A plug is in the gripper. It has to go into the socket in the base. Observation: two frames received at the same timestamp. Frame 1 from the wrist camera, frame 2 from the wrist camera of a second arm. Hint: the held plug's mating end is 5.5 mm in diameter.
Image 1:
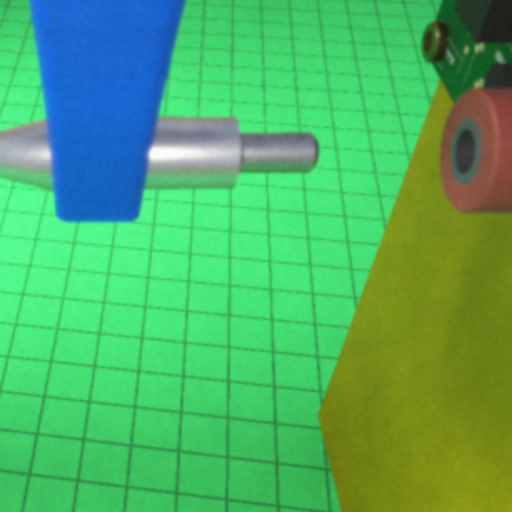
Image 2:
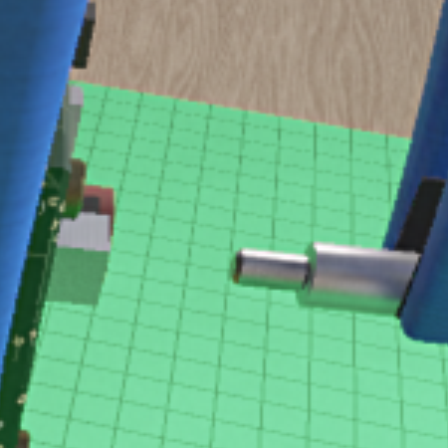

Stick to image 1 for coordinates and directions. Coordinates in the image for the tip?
(315, 152)
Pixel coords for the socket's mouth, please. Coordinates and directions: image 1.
(465, 151)
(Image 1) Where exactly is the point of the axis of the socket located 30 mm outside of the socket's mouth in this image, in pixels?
(238, 153)
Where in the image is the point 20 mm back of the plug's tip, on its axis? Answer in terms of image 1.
(166, 153)
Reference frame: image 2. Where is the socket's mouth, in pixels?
(105, 242)
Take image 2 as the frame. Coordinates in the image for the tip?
(232, 266)
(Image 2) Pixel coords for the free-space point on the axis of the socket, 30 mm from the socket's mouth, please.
(304, 265)
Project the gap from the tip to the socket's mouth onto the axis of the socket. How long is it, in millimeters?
19.4 mm
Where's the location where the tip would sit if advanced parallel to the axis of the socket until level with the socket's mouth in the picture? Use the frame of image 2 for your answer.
(104, 251)
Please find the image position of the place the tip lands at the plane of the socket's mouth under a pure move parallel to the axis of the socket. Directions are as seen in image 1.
(460, 151)
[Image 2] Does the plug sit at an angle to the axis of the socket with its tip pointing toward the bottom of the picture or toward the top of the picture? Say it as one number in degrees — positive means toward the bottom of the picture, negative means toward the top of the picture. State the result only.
0
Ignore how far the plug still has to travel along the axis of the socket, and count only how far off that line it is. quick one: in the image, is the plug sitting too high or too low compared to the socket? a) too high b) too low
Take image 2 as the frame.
b
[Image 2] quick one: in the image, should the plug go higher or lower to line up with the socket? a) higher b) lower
a
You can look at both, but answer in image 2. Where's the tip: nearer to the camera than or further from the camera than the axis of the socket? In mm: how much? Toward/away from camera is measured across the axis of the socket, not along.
0.5 mm nearer
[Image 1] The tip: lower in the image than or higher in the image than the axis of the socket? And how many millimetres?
0.0 mm
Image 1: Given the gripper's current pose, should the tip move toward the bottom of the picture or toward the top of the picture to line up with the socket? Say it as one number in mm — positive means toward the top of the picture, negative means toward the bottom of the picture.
0.0
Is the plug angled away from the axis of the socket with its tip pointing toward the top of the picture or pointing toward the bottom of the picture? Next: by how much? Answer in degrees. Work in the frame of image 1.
0°
